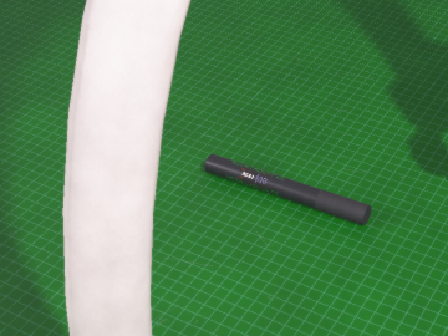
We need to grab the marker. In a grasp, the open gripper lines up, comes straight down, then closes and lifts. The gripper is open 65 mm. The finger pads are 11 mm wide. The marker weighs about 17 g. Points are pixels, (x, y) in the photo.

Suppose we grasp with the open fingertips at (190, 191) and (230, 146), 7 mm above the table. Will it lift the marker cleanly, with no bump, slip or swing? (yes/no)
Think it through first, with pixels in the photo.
Way in: clear.
The fingers overlap it by 10 mm from their tips.
Width at the pads: 15 mm
Once gripped, the pads press on it head-on.
Weight: about 17 g
Center of mass: (286, 188), 68 mm horizontally from the middle of where it's gripped
The pads can hold that.
Answer: yes
